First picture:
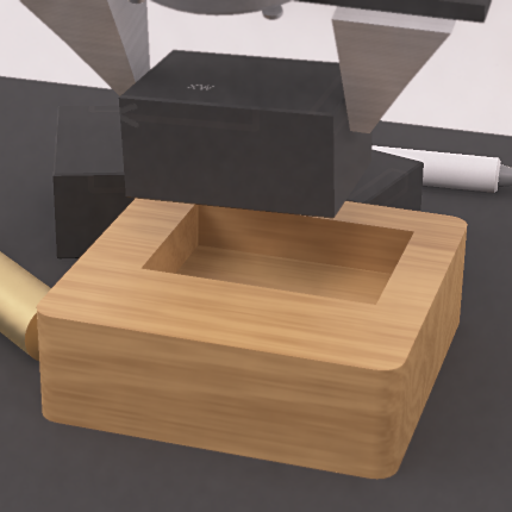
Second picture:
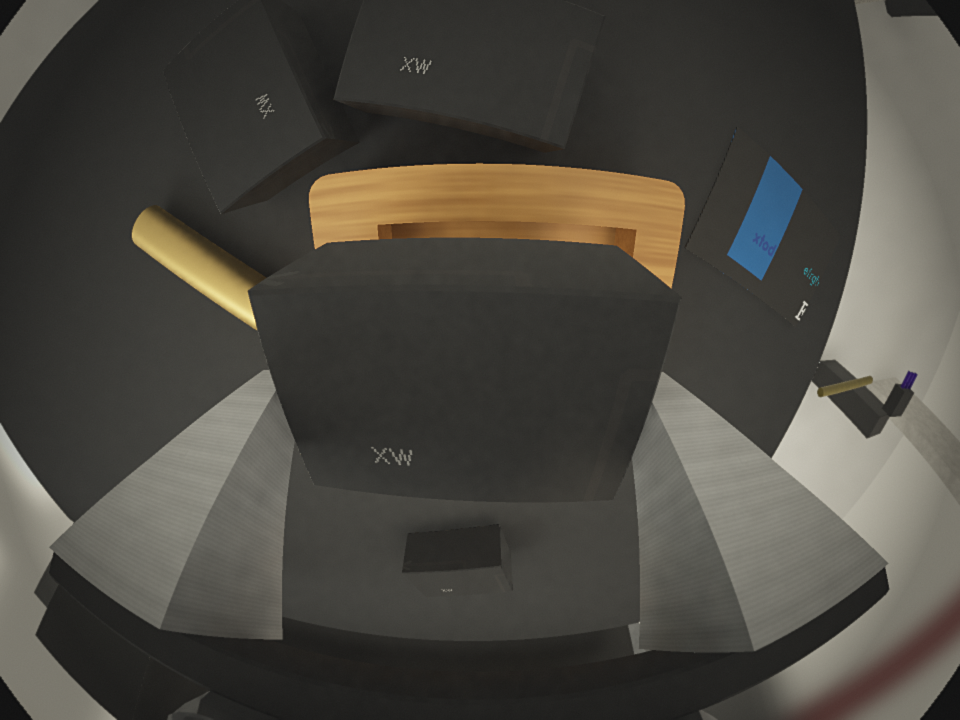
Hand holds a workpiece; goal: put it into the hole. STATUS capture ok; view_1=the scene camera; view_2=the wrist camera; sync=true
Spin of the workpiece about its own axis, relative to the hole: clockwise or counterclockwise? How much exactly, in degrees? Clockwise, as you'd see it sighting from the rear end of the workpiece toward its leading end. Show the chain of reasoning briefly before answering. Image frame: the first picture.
Across its leading end, its midline runs from [154, 170] to [351, 190]
Matched to the hole, that would run from [154, 171] to [351, 189]
So it's rolled about 0°
So: 0°

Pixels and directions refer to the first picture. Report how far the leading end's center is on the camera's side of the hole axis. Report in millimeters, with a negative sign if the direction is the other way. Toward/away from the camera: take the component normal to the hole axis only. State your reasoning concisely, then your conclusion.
The first picture: leading end at [251, 180], hole at [281, 249]
The second picture: leading end at [468, 329], hole at [508, 310]
Let g be the gap along the axis, d the offset away from the first picture's camera, and s the offset to the right in the first picture
s ≈ -8.6 mm
In the first picture it looks 18.8 mm out along the axis: 0.9 g + 0.44 d = 18.8
In the second picture it looks 2.4 mm out along the axis: 0.4 g - 0.91 d - 0.07 s = 2.4
Solving: g = 18.0 mm, d = 5.9 mm
So: -5.9

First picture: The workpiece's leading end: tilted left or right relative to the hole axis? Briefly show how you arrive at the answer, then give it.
Leading end at [251, 180]
20 mm back along its center line: [249, 111]
If it were straight, that would be at [252, 111]
The difference has a component of 3.3 px left
At about 3.73 px/mm, that's 3.3 / 3.73 = 0.9 mm
Its rear end leans asin(0.9 / 20) = 3° that way, so its leading end points right
So: Right

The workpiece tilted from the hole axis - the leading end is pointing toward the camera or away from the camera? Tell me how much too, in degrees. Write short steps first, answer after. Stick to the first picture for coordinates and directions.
Leading end at [251, 180]
20 mm back along its center line: [249, 111]
If it were straight, that would be at [252, 111]
The difference has a component of 0.4 px away from the camera
At about 1.36 px/mm, that's 0.4 / 1.36 = 0.3 mm
Its rear end leans asin(0.3 / 20) = 1° that way, so its leading end points toward the camera
So: Toward, 1°

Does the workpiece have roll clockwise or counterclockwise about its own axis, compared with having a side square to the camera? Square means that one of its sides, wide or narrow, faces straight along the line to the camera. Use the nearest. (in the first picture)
Clockwise
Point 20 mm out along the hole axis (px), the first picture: [283, 183]
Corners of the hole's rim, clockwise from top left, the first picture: [198, 200], [414, 231], [376, 304], [140, 268]
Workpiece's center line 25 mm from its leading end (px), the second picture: [457, 402]
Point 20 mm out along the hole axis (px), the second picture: [515, 347]
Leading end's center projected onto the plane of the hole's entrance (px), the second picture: [470, 299]
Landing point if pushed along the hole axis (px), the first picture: [250, 239]

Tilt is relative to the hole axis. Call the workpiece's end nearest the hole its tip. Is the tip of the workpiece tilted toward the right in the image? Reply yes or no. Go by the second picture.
yes

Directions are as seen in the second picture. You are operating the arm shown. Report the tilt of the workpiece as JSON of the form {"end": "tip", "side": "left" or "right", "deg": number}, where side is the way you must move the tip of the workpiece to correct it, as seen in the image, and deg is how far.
{"end": "tip", "side": "left", "deg": 3}
